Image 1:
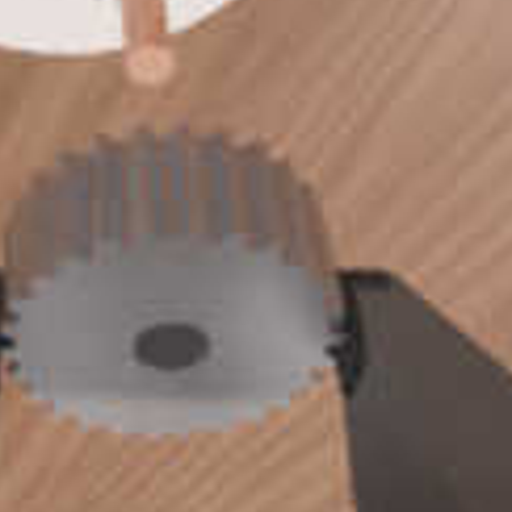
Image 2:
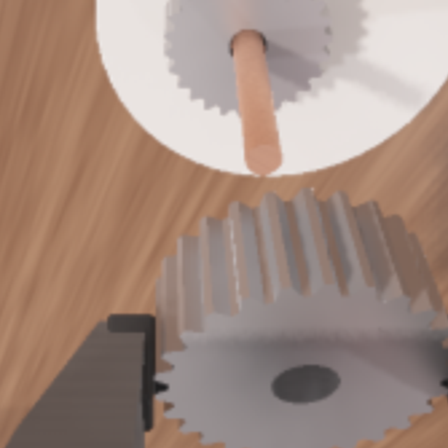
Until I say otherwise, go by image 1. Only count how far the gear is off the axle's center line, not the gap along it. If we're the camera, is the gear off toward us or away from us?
away from us
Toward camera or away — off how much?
1.6 mm away from the camera.
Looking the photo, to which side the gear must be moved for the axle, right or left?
Right
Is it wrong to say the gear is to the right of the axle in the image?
Yes
